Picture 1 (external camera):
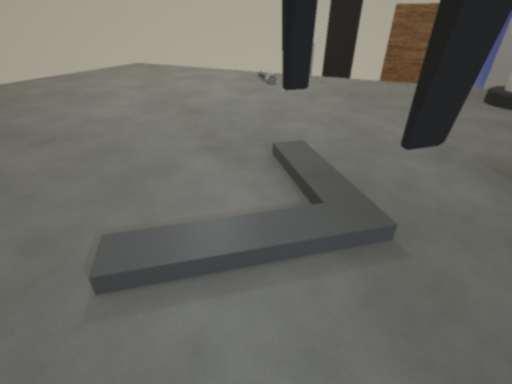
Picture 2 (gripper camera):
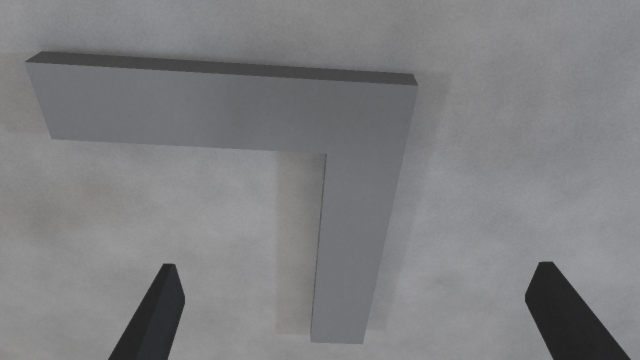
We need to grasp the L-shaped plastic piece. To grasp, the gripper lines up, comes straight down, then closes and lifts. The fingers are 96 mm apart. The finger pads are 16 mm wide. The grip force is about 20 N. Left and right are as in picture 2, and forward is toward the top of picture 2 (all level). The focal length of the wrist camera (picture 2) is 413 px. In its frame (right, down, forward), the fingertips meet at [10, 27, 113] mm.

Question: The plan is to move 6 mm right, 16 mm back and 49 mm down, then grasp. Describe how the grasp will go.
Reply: The fingers miss it, and close on air.

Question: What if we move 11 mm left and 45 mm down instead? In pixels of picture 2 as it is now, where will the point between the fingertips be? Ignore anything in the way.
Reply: [316, 183]

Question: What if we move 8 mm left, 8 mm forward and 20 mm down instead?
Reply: [327, 209]
